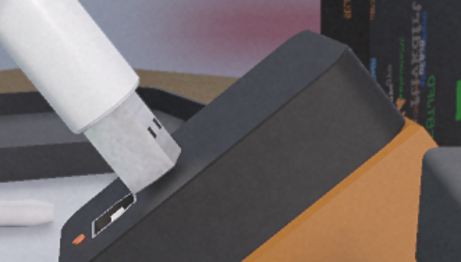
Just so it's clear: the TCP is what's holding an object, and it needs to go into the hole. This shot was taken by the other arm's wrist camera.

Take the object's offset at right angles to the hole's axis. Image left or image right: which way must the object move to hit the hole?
Image left
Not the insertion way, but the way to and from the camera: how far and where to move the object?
3.9 mm farther from the camera
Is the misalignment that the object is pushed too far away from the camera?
No
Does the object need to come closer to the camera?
No.
